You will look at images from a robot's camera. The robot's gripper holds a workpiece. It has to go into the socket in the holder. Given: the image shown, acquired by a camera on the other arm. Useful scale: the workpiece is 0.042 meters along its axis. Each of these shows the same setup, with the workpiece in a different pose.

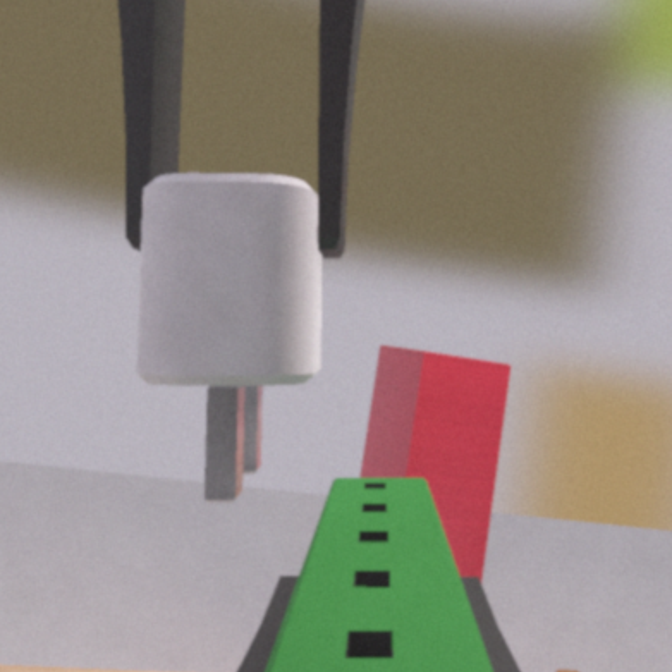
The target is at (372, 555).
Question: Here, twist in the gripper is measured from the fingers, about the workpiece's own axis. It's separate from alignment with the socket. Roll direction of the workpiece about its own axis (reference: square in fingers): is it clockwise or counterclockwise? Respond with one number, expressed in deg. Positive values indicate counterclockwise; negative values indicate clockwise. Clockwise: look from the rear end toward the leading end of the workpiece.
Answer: +2
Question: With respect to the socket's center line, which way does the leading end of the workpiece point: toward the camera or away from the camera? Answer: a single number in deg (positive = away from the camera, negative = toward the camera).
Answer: 0
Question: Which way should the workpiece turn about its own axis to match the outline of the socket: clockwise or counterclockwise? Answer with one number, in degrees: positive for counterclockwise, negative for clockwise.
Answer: -2
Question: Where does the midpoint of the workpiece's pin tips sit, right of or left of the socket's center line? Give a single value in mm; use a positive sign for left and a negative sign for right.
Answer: +20
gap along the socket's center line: 10 mm

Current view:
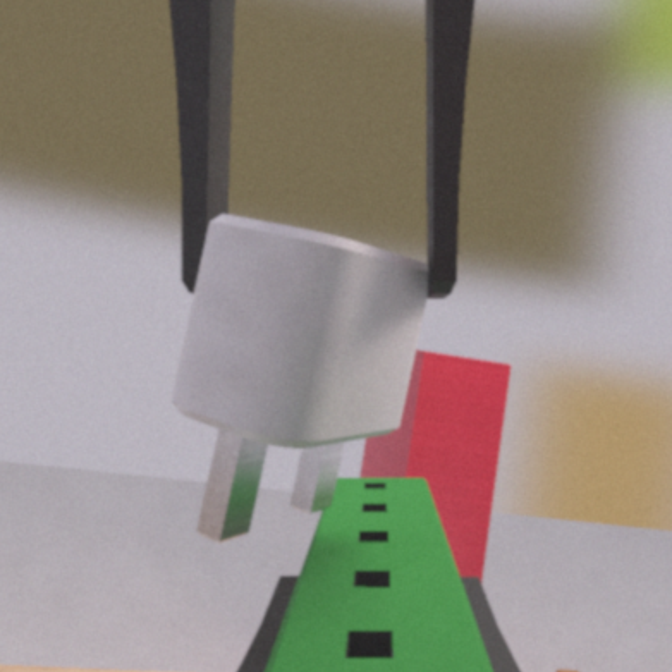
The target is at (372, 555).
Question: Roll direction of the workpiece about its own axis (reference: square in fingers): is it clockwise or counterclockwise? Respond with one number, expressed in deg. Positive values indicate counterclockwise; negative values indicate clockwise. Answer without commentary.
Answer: -28
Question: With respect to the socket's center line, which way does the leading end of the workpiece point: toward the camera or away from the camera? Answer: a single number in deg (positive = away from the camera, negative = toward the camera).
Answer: +6
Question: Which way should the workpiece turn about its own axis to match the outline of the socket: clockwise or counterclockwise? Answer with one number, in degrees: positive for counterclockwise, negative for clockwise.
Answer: +27
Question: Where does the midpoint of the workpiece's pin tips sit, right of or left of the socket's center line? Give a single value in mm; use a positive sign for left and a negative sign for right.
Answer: +15
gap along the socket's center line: 4 mm

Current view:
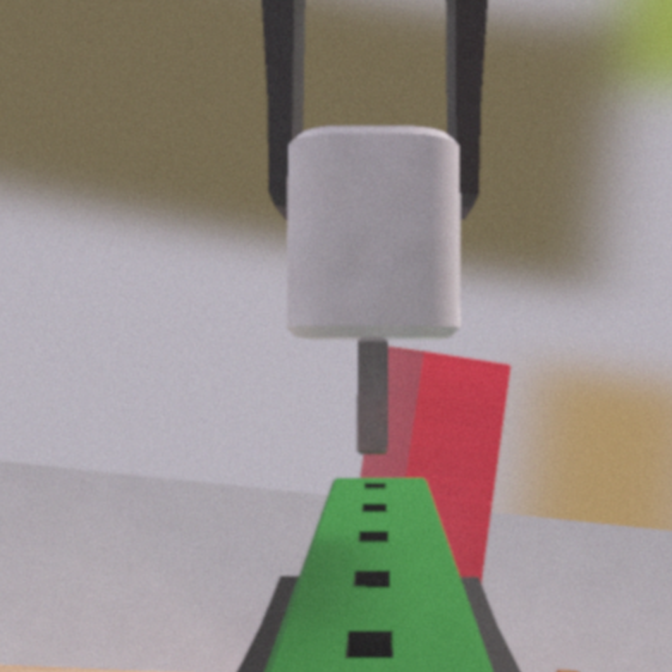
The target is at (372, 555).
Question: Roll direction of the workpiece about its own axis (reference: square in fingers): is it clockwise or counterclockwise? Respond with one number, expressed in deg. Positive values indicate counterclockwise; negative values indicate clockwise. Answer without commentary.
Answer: 0
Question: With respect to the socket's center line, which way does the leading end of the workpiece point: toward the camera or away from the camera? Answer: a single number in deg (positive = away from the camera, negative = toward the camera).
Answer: 0
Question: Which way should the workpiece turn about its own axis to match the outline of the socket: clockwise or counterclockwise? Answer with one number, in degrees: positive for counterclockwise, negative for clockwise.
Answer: 0
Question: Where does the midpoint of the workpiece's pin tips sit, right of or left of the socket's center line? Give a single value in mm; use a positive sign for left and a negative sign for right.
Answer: 0
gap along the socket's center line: 16 mm

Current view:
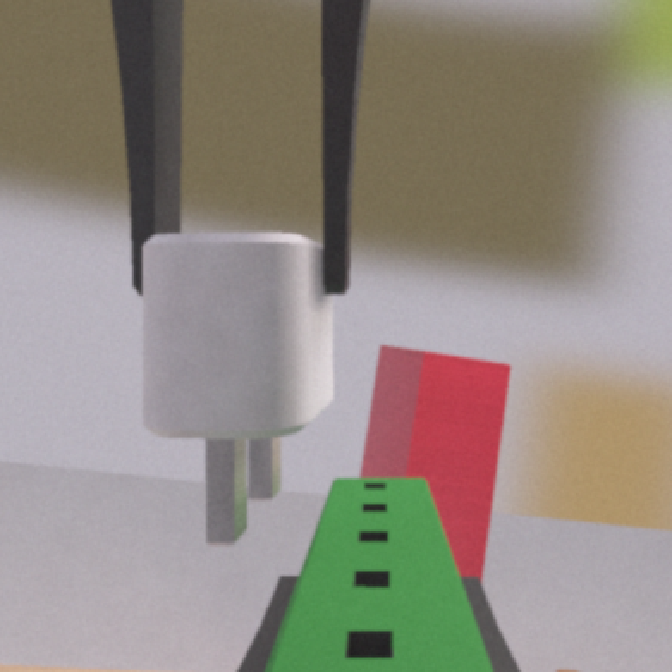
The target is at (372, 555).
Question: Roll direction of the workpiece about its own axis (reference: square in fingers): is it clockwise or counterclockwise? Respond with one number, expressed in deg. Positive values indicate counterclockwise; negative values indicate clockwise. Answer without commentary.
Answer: -5
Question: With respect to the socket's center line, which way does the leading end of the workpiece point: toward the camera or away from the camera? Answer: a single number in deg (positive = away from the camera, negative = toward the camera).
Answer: +4
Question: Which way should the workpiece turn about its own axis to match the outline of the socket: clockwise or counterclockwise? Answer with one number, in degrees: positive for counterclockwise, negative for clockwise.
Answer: +5
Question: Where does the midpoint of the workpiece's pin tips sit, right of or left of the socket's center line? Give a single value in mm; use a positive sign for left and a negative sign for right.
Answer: +19
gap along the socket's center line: 4 mm

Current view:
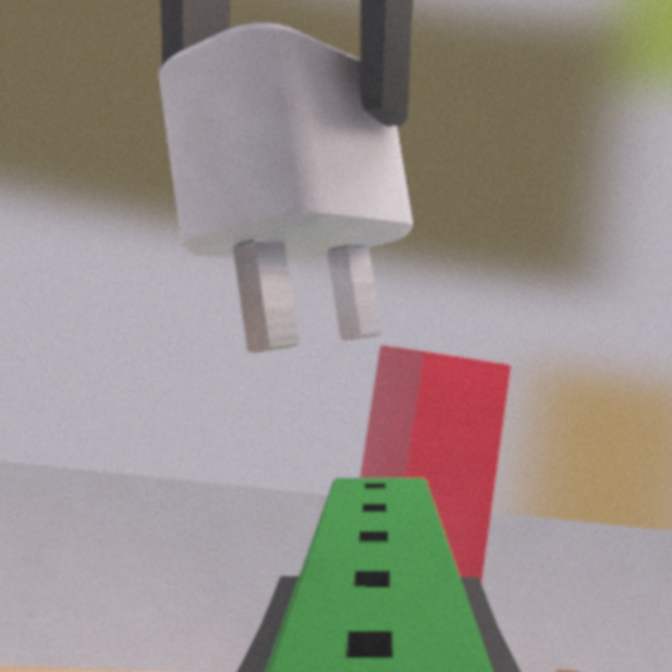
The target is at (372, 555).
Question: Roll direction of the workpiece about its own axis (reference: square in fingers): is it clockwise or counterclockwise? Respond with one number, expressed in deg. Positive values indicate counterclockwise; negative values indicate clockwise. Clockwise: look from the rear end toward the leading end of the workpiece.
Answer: -16
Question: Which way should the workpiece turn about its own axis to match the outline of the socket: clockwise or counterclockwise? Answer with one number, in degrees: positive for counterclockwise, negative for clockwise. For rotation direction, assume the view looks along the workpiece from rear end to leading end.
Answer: +32
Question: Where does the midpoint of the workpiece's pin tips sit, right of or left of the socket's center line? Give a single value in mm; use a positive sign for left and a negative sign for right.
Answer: +8
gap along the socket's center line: 30 mm

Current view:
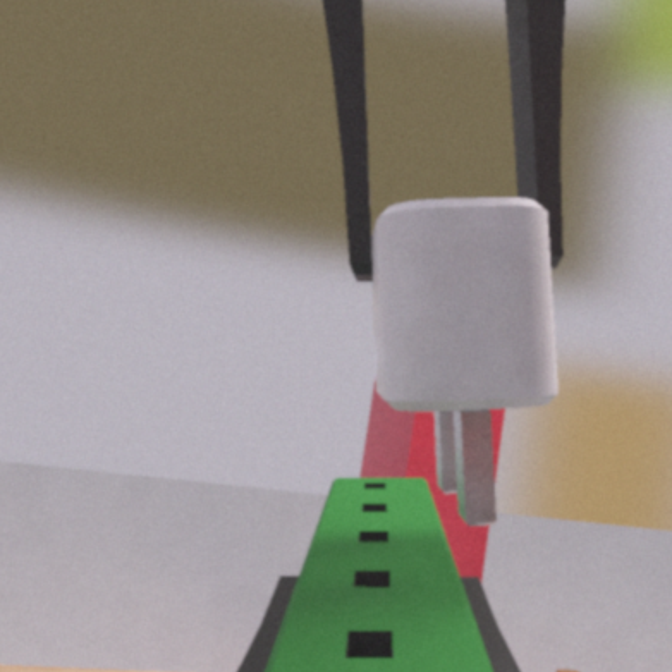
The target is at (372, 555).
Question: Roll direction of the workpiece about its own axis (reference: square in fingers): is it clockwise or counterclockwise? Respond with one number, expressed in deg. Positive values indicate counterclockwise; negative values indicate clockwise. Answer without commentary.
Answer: +3
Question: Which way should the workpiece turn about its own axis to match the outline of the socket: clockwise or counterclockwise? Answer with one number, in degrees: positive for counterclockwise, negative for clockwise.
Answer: -3
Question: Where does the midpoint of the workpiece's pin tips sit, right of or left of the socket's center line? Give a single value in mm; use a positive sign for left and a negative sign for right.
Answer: -13
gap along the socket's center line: 7 mm

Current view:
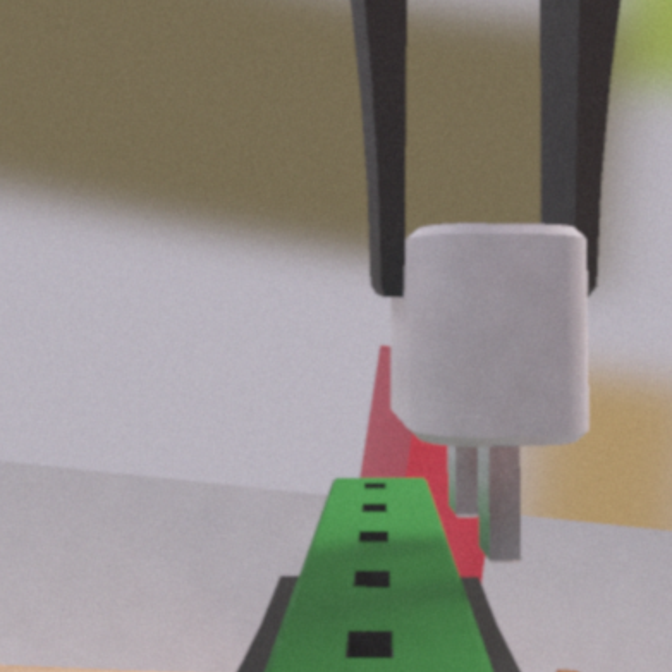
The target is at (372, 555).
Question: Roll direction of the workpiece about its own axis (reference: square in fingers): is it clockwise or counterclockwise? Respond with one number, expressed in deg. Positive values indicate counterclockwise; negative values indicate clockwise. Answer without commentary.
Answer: -1
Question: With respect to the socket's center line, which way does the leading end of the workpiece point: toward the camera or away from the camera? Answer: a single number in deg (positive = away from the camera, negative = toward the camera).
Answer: +2
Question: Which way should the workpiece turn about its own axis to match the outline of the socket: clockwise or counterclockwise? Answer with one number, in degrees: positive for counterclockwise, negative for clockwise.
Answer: -5
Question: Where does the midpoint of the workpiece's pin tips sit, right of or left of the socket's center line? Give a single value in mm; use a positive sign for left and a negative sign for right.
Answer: -15
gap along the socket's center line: 4 mm

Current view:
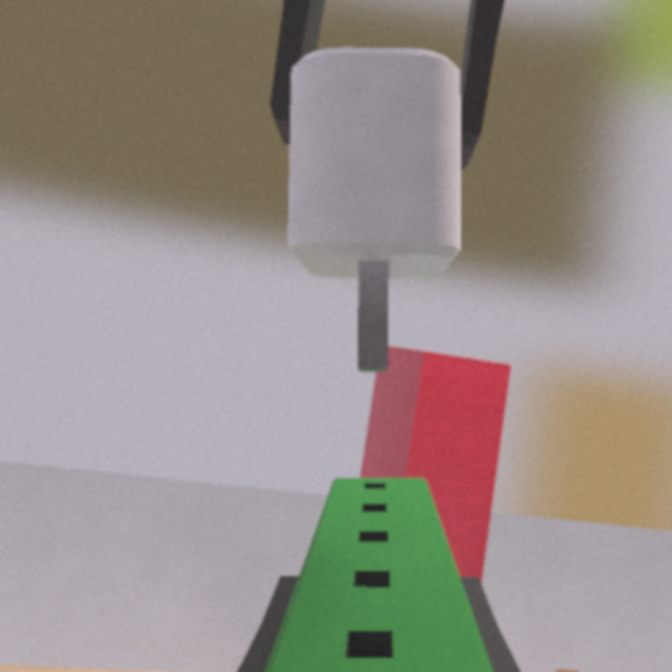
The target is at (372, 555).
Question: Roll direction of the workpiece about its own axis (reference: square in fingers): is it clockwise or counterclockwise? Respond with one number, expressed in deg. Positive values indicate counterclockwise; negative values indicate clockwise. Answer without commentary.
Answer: 0
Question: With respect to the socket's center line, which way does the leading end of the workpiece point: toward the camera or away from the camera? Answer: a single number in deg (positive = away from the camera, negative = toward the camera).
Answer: 0
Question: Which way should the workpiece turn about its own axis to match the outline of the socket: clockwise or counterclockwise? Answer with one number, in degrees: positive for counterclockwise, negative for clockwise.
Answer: 0
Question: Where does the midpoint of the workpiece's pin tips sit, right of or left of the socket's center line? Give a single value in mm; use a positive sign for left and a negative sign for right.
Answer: 0
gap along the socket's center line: 27 mm
